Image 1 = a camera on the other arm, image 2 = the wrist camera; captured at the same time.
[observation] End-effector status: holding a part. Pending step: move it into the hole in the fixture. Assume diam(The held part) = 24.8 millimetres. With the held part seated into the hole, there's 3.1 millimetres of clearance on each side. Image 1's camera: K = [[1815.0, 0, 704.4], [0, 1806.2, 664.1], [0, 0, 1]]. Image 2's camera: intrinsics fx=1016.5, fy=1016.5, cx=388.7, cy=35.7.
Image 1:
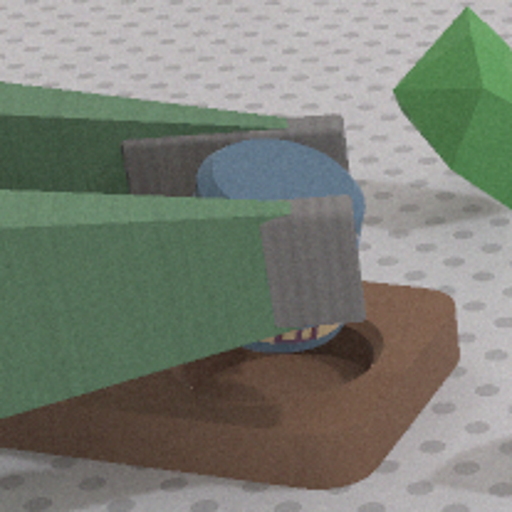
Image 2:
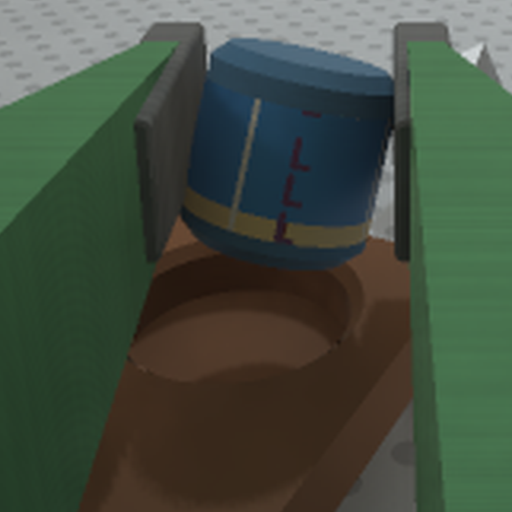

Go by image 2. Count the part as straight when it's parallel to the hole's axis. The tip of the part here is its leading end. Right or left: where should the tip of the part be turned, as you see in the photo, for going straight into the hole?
right
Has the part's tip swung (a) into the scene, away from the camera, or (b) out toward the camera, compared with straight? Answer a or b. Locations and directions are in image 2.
b
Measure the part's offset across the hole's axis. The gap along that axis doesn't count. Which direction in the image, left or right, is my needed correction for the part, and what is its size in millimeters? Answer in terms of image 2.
Left, 4.8 mm
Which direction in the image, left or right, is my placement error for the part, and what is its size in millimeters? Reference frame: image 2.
Right, 4.8 mm
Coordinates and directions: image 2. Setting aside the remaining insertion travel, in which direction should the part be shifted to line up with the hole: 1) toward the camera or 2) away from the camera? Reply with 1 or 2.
2
